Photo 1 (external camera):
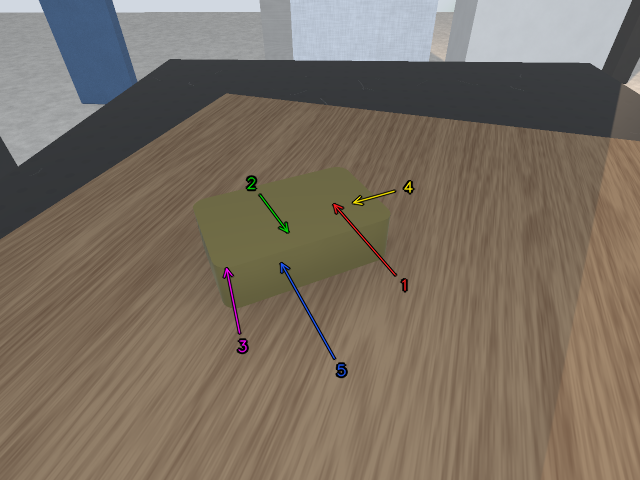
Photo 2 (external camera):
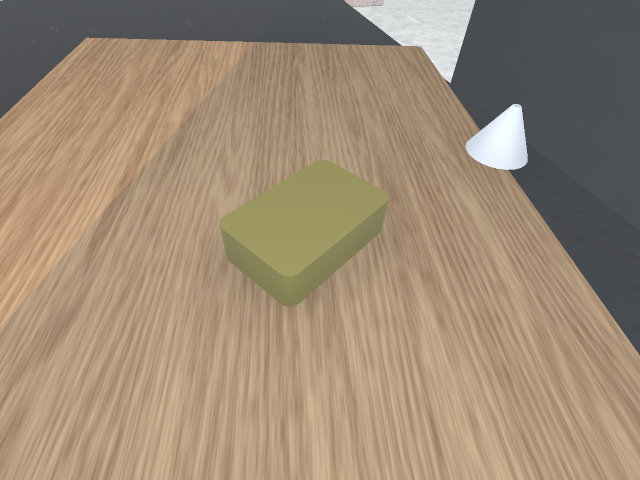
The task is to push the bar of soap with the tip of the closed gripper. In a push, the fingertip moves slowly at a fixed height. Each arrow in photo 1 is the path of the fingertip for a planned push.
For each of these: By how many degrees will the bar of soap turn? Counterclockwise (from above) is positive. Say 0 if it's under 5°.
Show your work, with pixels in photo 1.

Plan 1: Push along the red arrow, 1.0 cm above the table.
Center of mass: [291, 229]
Path: [395, 275] to [334, 204]
Looking along the push, its line passes 3.0 cm right of the center of mass.
Pushing on the right turns it counterclockwise.
Answer: 44
